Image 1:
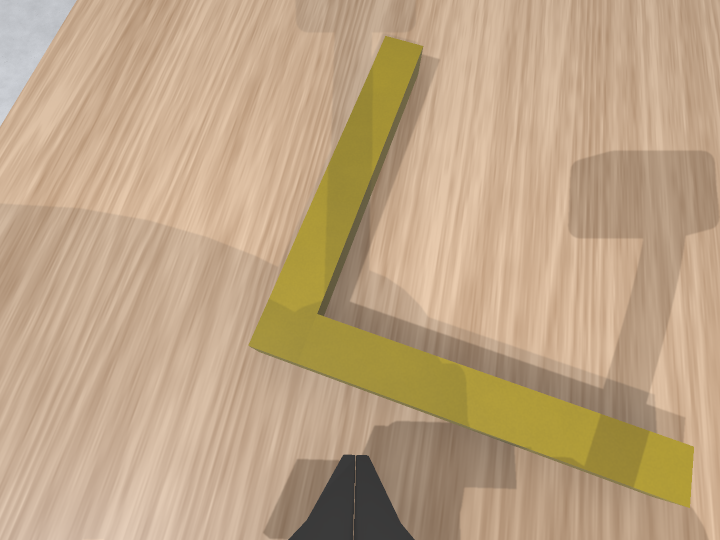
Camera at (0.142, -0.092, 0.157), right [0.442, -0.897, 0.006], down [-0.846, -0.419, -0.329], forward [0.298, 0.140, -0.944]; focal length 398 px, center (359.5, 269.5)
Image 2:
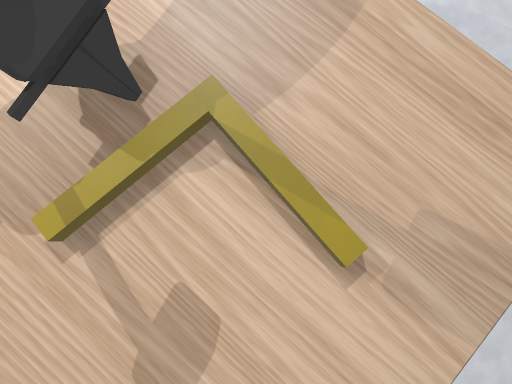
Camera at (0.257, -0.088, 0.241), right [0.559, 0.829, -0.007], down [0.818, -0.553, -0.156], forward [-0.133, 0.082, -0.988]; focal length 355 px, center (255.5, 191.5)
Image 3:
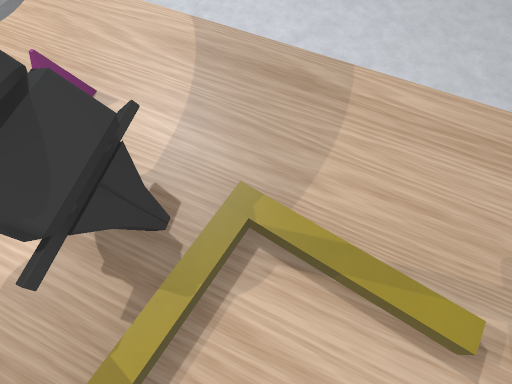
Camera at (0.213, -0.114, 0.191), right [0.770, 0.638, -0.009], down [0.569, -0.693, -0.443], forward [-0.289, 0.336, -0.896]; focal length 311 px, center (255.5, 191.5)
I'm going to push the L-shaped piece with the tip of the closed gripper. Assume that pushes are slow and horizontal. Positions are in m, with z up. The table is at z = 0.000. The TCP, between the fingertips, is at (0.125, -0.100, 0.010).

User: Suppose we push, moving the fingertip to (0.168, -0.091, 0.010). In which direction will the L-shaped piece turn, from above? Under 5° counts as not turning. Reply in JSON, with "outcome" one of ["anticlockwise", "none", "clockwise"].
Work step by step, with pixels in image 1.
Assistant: The push goes from (355, 469) to (387, 340).
In image 1, it goes mostly up.
The center of mass is at (404, 276).
The push's line passes through the center of mass.
Pushing up, through the center of mass, slides it with almost no turn.
Answer: {"outcome": "none"}
